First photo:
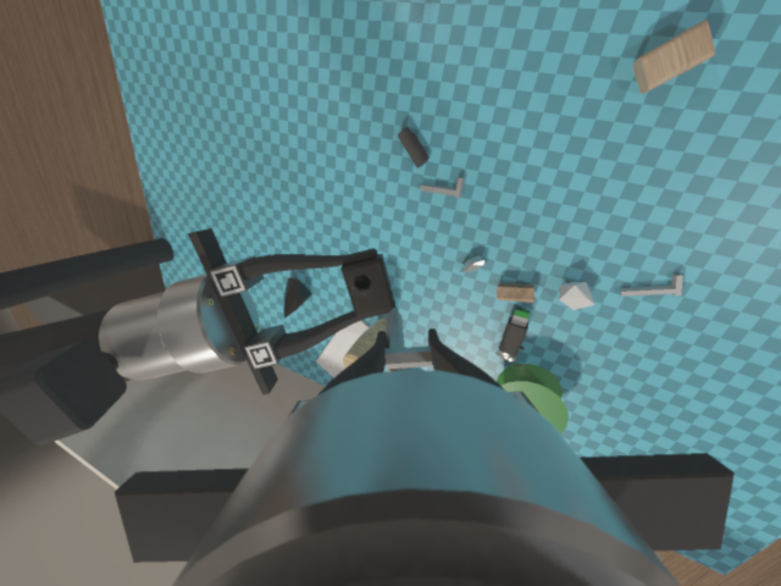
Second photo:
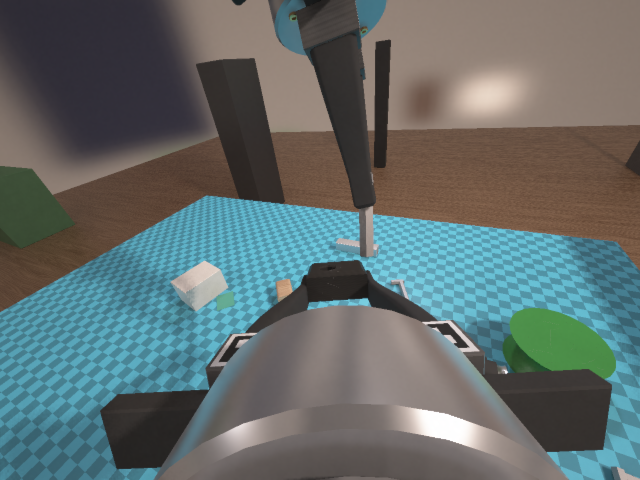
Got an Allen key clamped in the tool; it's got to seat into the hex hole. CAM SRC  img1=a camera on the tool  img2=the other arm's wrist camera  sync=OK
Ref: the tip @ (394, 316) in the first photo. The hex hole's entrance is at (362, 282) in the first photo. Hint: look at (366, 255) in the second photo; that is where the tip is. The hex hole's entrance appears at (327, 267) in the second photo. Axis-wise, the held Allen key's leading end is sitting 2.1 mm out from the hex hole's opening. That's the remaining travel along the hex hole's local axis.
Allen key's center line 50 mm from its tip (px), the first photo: (395, 360)
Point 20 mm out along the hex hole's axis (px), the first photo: (359, 293)
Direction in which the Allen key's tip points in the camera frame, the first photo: [-0.02, -0.36, 0.93]
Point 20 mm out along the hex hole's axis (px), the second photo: (324, 233)
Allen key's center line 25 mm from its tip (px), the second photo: (366, 216)
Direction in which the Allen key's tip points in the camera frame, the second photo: [0.05, 0.98, 0.18]
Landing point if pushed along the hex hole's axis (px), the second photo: (367, 259)
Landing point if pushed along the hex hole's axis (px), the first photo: (394, 314)
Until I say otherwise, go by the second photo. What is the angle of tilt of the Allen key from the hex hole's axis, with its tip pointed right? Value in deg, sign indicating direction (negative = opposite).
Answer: -2
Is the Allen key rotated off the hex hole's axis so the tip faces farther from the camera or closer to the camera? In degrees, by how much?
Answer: Farther, 1°
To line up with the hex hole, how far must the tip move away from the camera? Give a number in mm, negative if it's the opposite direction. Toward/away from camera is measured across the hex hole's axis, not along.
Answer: -14.4
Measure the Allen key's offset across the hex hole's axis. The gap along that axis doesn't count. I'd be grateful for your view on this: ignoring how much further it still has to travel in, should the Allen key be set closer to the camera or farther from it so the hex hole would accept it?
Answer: closer
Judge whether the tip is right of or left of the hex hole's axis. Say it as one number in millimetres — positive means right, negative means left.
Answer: +24.3
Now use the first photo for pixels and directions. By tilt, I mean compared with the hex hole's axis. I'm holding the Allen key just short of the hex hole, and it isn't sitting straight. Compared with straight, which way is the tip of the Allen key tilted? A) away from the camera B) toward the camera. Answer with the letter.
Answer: B
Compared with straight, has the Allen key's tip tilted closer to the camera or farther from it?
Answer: Closer to the camera.
